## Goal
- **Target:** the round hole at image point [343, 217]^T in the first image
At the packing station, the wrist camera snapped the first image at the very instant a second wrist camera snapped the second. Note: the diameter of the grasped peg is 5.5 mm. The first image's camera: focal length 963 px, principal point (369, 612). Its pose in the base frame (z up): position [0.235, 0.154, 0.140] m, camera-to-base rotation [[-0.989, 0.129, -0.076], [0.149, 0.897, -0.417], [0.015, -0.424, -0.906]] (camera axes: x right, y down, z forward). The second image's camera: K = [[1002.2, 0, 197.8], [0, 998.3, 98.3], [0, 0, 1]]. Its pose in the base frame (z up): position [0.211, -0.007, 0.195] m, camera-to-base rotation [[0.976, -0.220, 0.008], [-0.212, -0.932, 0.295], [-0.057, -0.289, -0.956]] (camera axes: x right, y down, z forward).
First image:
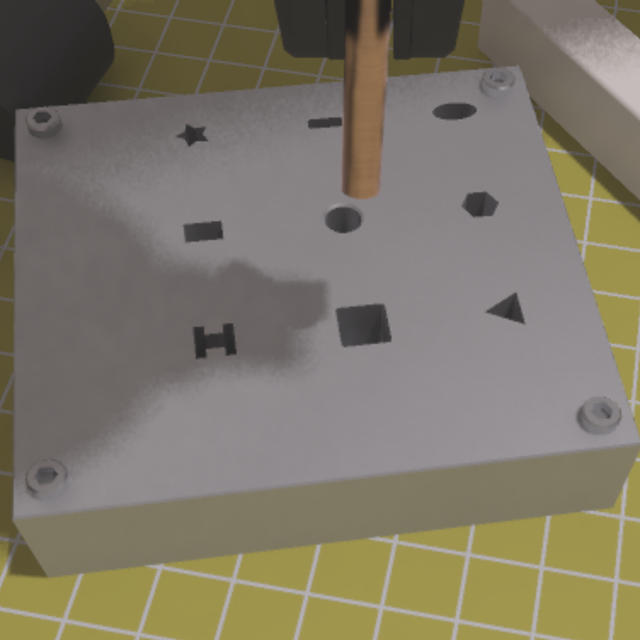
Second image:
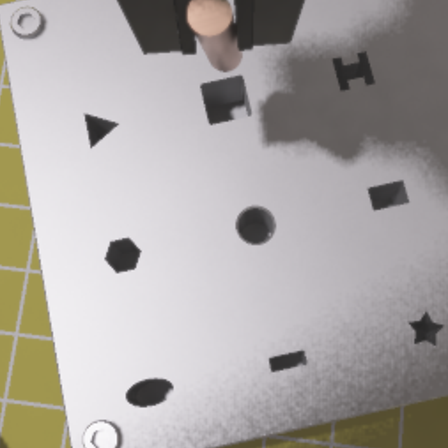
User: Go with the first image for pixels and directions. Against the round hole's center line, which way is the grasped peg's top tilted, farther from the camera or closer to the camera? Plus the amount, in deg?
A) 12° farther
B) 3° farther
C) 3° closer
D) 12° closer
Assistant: A
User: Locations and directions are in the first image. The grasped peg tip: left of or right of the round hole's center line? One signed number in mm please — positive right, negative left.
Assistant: 2.7
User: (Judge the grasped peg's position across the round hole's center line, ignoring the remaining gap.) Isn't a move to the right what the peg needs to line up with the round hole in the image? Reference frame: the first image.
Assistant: No
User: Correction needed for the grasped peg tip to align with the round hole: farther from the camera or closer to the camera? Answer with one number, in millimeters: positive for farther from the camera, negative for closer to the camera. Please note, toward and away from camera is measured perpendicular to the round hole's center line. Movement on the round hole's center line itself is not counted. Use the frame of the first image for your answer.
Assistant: 23.1
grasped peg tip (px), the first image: (360, 188)
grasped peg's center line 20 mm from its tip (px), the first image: (367, 31)
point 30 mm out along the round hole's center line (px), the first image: (341, 52)
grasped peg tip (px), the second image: (225, 54)
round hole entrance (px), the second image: (255, 225)
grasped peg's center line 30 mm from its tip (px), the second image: (213, 24)
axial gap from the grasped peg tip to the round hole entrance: 26.4 mm
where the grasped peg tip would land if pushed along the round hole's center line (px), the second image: (229, 102)
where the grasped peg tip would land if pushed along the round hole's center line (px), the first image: (359, 322)
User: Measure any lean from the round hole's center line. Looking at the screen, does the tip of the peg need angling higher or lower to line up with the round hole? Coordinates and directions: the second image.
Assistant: Lower
